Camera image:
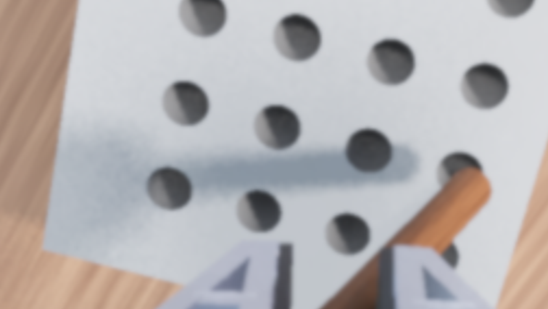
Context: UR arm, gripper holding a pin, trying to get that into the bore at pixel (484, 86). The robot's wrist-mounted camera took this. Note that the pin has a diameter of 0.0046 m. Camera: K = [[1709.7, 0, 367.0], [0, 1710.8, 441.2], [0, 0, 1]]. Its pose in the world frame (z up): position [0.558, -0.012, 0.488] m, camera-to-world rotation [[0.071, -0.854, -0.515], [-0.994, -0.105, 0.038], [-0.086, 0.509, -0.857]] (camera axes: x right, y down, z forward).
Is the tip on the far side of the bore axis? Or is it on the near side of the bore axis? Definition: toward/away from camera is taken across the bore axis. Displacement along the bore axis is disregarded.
far side

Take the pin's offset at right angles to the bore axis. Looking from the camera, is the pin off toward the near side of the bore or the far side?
Far side

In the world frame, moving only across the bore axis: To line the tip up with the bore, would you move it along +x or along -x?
+x

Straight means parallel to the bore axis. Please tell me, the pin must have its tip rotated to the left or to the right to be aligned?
To the left.

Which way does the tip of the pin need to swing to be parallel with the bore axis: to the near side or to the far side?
near side

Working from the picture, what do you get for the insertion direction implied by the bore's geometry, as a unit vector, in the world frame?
[0.00, 0.00, -1.00]

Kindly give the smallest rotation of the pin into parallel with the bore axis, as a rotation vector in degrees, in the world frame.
[16, -1, 0]

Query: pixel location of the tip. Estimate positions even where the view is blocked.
(473, 187)

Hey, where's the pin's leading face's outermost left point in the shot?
(458, 184)

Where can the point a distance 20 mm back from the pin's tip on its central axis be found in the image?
(409, 253)

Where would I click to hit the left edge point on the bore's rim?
(460, 84)

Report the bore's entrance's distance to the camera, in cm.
19.1 cm

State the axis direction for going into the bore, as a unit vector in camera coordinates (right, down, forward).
[0.09, -0.51, 0.86]

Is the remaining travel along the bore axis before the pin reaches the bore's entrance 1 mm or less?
no

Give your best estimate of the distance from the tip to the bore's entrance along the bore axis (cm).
1.0

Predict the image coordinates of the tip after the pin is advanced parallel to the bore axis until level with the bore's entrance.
(476, 153)

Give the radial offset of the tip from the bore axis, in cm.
0.8
